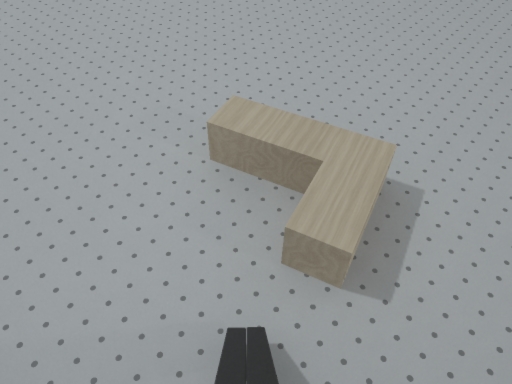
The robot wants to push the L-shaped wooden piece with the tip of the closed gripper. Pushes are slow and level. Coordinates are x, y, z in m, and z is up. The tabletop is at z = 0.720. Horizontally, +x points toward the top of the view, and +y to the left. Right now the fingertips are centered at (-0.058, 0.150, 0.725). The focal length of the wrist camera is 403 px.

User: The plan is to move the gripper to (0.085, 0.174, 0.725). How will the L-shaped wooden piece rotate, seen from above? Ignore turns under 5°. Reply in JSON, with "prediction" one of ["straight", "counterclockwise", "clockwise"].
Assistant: {"prediction": "clockwise"}

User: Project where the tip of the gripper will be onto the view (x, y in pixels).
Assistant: (209, 111)

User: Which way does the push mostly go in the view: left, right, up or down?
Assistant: up

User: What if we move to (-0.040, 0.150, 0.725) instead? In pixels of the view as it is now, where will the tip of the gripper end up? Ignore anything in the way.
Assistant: (246, 300)
